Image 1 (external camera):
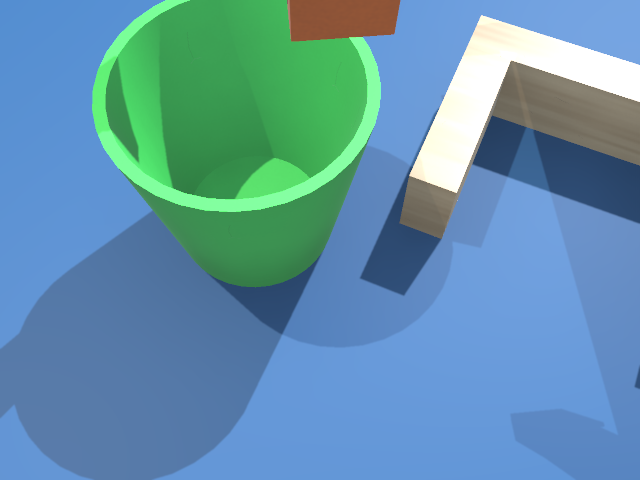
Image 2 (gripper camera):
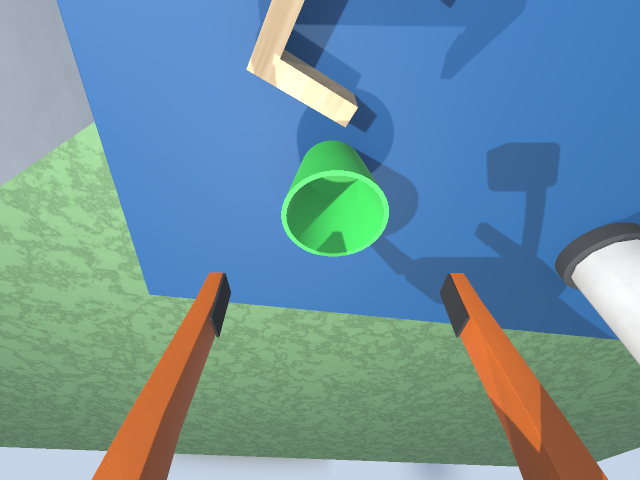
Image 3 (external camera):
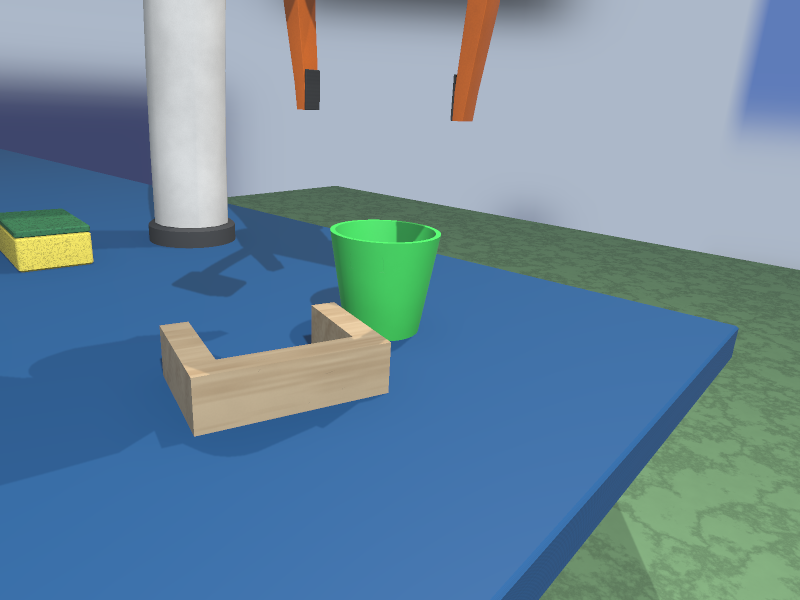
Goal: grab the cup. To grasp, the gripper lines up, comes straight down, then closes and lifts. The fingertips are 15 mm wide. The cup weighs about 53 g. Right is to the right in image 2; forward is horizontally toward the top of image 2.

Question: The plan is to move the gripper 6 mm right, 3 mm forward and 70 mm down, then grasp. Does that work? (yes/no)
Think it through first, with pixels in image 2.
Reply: Open fingertips: (259, 197) and (419, 198)
Their height above the table: 79 mm
Way in: clear.
Between the pads: nothing. They close 7 mm short of it.
Answer: no

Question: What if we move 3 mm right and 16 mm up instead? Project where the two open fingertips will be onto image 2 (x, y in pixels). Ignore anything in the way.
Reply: (226, 309) and (459, 309)

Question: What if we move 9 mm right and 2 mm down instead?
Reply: (248, 279) and (460, 280)

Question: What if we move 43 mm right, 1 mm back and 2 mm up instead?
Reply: (316, 286) and (531, 286)

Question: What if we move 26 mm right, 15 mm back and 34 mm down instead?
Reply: (288, 255) and (461, 256)

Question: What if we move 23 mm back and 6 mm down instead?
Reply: (239, 302) and (429, 302)

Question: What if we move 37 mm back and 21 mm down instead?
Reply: (247, 295) and (416, 295)

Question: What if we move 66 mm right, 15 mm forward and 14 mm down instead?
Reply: (363, 240) and (575, 240)
